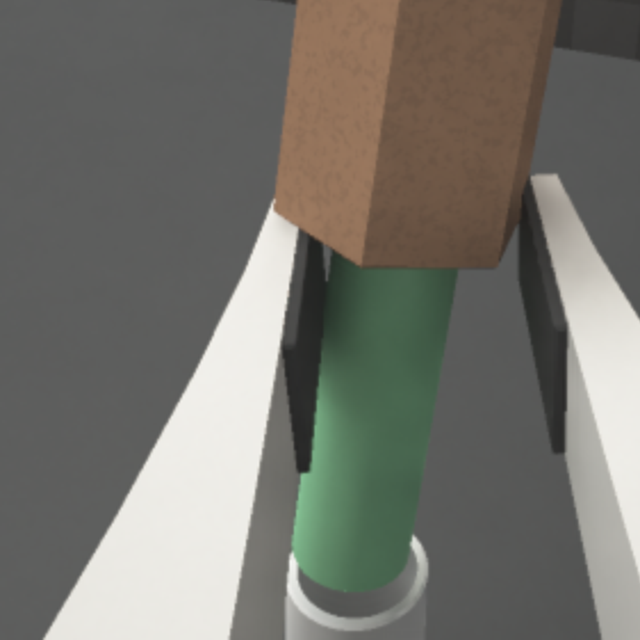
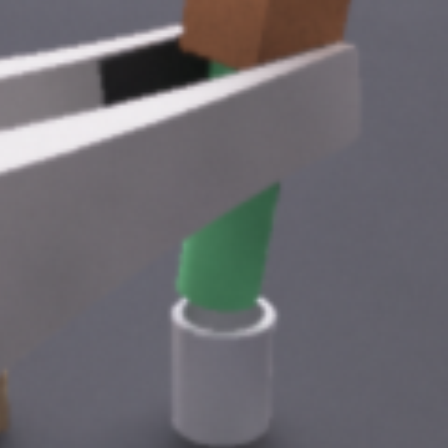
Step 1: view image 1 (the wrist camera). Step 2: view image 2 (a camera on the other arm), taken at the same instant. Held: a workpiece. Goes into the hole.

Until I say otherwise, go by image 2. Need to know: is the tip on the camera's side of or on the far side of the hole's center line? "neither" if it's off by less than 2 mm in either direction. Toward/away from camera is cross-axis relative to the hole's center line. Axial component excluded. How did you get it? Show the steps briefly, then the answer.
Image 2: tip at (218, 291), hole at (223, 311)
Image 1: tip at (351, 546), hole at (357, 566)
Let g be the gap along the axis, d the offset away from image 2's camera, and s the offset to the right in image 2
s ≈ -1.1 mm
In image 2 it looks 3.7 mm out along the axis: 0.89 g + 0.46 d = 3.7
In image 1 it looks -0.9 mm across the axis (right is positive): -0.72 d + 0.7 s = -0.9
Solving: g = 4.1 mm, d = 0.2 mm
So: neither
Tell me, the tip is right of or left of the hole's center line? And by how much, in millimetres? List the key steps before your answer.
Tip at (218, 291), hole at (223, 311)
Gap along the axis ≈ 4.0 mm
Pushed straight in, it lands at (217, 311)
Its miss has a component of 5.9 px left
Scale that way ≈ 5.6 px/mm
Offset = 5.9 / 5.6 = 1.1 mm
So: left, 1.1 mm
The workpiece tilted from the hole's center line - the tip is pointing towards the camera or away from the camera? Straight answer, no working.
away
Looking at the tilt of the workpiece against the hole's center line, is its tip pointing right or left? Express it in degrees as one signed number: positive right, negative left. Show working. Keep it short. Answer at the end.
Tip at (218, 291)
50 mm back along its center line: (264, 20)
If it were straight, that would be at (224, 13)
The difference has a component of 39.8 px right
At about 6.21 px/mm, that's 39.8 / 6.21 = 6.4 mm
Its rear end leans asin(6.4 / 50) = 7° that way, so its tip points left
So: -7
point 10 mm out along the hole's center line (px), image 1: (359, 504)
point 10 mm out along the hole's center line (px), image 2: (225, 261)
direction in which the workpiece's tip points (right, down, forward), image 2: [-0.18, 0.87, 0.45]
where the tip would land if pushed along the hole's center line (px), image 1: (350, 570)
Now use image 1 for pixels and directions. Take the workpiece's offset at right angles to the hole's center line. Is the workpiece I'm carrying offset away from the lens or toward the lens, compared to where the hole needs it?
It's offset toward the lens.
